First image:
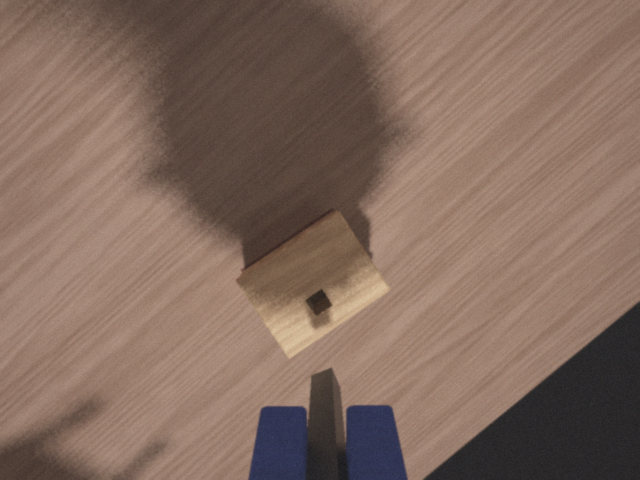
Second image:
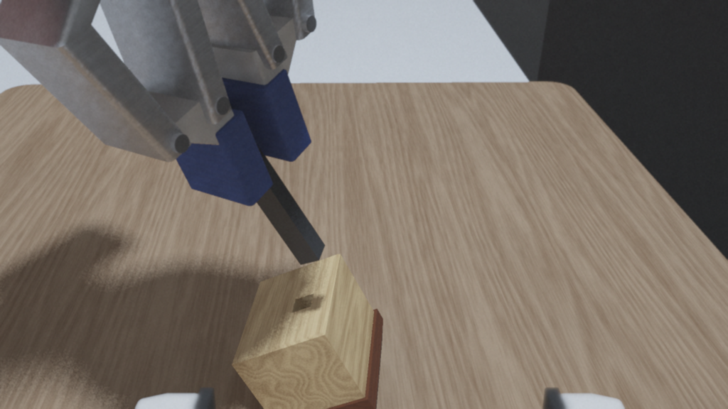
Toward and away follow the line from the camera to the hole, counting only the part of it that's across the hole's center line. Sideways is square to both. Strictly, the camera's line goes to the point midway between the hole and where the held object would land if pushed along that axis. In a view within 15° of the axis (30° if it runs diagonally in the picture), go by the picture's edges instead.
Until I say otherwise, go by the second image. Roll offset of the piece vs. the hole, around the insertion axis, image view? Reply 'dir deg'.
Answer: cw 11

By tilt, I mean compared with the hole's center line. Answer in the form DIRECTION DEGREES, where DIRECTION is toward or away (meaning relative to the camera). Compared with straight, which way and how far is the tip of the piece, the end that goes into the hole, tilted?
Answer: away 3

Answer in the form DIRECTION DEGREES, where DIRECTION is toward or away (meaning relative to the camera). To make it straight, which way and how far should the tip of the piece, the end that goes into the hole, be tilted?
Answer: toward 3

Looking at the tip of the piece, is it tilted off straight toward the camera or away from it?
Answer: Away

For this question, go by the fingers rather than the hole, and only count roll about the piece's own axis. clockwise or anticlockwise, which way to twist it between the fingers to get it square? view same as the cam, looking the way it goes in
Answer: clockwise

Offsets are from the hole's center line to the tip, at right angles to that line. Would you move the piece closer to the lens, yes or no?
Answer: No

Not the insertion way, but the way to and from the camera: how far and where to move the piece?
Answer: 17.5 mm farther from the camera

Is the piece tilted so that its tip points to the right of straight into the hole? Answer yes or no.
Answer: yes

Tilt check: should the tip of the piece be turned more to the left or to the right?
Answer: left

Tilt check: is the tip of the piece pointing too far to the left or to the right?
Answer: right

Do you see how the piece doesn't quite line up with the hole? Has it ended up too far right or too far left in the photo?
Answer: It's ended up too far right.
